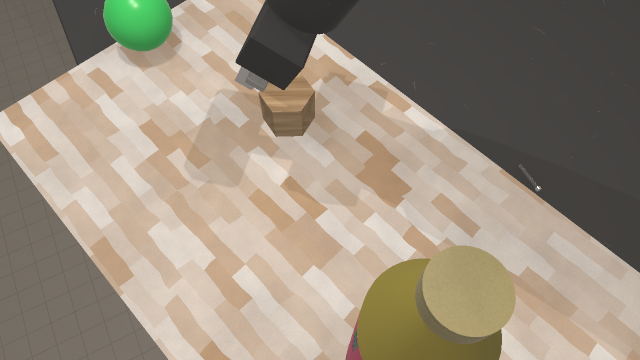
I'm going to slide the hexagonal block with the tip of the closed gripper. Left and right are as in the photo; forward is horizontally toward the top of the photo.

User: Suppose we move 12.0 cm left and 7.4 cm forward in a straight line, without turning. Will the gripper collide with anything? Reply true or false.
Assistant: true
